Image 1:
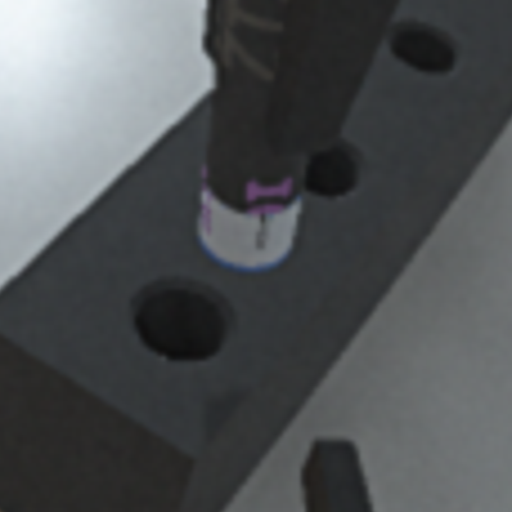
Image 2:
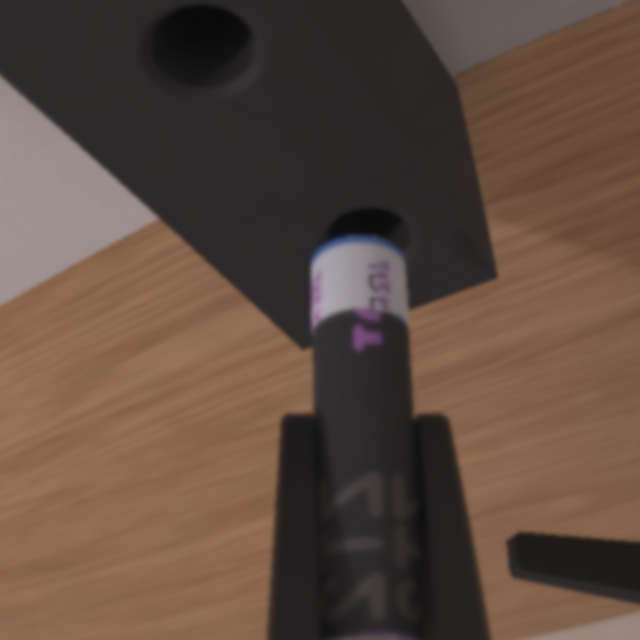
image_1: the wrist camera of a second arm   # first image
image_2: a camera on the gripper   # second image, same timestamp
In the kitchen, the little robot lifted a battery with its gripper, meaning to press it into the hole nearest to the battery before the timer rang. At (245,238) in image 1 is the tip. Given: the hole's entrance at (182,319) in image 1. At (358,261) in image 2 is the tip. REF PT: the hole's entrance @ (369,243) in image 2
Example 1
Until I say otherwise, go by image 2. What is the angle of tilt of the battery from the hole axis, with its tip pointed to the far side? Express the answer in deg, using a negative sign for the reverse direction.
-5
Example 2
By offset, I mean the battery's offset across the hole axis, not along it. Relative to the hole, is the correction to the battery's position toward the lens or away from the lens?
Away from the lens
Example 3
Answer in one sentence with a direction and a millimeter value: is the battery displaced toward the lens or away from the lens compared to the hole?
It is displaced 7.7 mm toward the lens.
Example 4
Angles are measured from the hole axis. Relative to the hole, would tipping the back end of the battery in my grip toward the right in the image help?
Yes
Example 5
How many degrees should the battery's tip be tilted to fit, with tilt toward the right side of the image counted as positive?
-2°
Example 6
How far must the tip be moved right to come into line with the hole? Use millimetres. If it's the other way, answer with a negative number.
1.5
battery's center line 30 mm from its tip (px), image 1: (272,34)
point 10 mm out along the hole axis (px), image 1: (196,264)
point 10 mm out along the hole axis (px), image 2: (374,305)
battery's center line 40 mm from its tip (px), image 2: (367,608)
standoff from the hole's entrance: 9.5 mm
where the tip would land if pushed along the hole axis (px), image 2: (353,202)
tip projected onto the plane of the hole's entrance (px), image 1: (230,290)
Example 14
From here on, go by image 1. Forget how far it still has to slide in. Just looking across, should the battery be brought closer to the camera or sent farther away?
closer
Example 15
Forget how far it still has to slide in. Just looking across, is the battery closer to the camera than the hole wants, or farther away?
farther away
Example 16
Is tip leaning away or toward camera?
away
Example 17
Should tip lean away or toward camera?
toward
